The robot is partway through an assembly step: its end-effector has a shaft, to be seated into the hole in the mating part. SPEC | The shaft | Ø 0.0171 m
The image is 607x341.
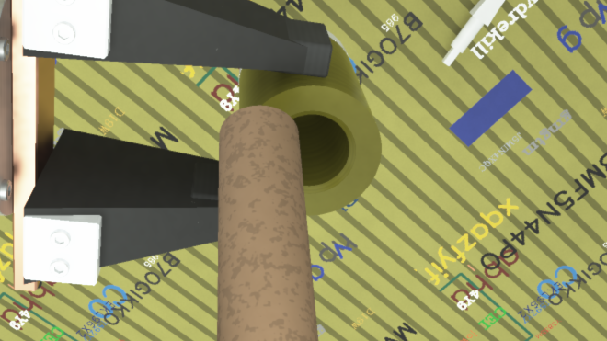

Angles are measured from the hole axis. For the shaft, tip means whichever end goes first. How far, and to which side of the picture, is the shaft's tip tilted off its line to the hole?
2° to the right
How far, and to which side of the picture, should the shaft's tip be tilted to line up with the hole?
2° to the left
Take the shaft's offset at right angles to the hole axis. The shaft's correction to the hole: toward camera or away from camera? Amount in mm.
Away from camera, 12 mm.
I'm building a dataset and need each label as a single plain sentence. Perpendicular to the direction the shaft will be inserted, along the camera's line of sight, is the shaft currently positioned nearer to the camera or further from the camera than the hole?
It is positioned nearer to the camera.
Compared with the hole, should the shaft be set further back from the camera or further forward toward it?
Further back
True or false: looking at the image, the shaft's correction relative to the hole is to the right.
True
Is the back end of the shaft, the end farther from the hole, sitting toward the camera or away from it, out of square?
Away from it
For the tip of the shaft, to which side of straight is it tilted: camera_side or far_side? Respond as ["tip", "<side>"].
["tip", "camera_side"]
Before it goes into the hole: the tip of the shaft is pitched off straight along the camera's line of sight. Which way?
Toward the lens
